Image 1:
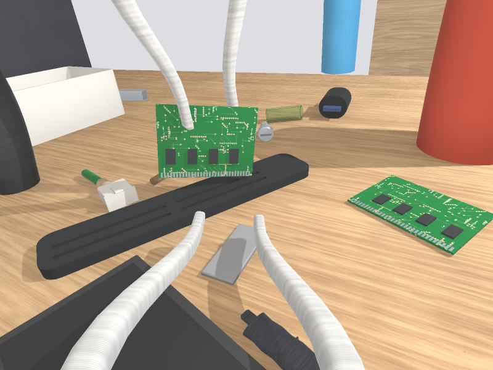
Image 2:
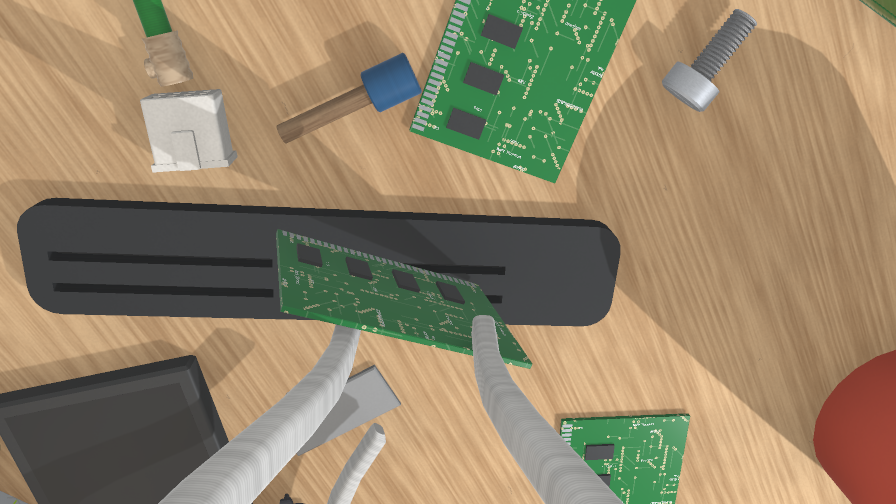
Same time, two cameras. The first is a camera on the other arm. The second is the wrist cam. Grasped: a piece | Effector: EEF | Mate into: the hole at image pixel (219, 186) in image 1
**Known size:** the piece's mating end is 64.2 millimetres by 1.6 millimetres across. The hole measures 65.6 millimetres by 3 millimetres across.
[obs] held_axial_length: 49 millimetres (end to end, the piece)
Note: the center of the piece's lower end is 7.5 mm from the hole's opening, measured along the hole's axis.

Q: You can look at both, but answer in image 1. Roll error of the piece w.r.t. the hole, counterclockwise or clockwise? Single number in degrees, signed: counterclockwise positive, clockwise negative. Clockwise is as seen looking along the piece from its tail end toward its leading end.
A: -18
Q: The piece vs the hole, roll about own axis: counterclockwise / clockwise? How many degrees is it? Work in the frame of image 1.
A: Clockwise, 18 deg
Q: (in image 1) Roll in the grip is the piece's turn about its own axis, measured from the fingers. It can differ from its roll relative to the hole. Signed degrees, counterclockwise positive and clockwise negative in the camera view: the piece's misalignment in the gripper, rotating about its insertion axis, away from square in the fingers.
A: -18°
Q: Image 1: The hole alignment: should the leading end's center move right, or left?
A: Right
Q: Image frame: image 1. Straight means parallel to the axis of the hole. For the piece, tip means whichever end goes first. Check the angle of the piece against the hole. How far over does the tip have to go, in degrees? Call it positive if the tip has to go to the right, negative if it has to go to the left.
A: +10°
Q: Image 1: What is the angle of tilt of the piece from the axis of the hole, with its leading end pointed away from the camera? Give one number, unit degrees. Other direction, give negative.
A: -4
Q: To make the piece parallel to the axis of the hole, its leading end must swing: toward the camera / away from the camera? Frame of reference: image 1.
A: Away
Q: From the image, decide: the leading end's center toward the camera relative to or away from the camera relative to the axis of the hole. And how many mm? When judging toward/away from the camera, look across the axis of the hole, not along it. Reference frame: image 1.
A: Away, 2.5 mm
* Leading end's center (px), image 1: [206, 176]
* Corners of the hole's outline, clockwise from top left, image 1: [174, 201], [257, 171], [259, 172], [176, 203]
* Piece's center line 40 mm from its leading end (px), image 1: [208, 119]
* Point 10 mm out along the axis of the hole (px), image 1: [218, 173]
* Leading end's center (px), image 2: [382, 260]
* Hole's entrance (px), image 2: [402, 267]
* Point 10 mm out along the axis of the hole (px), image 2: [403, 280]
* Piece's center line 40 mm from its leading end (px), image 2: [408, 323]
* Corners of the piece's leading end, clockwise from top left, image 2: [281, 229], [474, 282], [472, 287], [279, 234]
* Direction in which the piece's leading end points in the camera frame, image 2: [-0.26, -0.38, 0.89]
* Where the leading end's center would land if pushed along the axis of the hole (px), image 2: [382, 251]
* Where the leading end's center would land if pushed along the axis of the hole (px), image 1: [208, 185]
